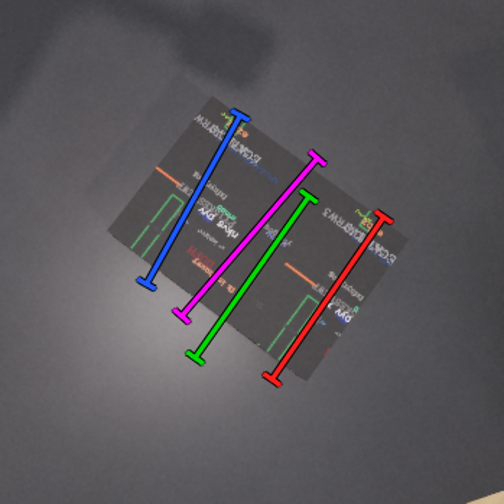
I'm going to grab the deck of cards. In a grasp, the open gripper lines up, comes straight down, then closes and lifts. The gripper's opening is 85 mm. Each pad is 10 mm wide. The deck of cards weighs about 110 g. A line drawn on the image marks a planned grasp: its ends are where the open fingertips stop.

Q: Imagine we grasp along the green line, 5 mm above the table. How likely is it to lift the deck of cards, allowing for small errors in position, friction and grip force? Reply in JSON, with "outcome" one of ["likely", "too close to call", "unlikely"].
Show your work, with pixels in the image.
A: Open fingertips: (195, 357) and (308, 196)
Way in: a finger hits the deck of cards at (308, 177).
Answer: {"outcome": "unlikely"}
